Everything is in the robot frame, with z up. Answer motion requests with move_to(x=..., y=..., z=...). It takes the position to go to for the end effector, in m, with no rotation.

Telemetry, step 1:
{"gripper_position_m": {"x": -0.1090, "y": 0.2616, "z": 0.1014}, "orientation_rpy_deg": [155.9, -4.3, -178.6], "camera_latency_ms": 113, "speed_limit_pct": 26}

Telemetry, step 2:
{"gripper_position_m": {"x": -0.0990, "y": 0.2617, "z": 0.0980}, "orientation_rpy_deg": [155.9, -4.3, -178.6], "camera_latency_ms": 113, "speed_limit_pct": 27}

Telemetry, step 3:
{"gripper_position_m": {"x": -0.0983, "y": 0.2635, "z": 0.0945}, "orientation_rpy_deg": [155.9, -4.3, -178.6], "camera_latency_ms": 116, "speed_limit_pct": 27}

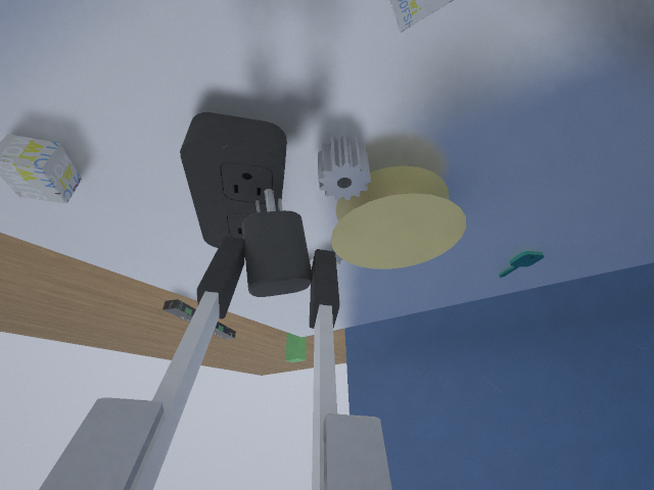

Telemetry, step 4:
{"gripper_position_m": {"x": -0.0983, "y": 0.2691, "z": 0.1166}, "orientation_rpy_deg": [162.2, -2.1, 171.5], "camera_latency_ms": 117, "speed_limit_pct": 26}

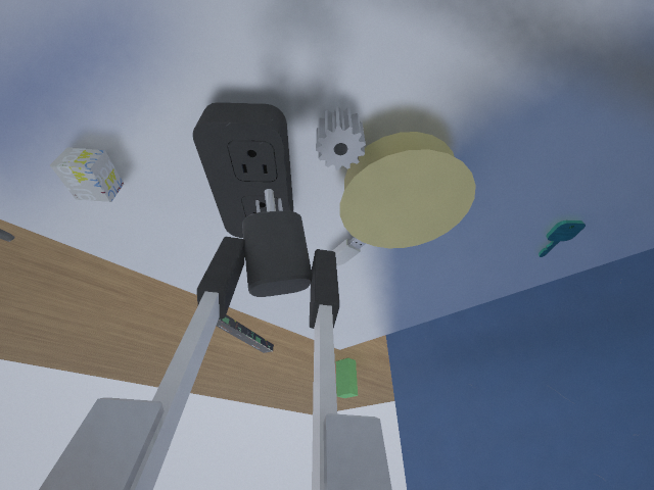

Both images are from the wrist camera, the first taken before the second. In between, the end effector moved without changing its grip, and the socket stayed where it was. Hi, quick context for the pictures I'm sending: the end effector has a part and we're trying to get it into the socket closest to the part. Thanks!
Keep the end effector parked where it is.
move_to(x=-0.0983, y=0.2691, z=0.1166)
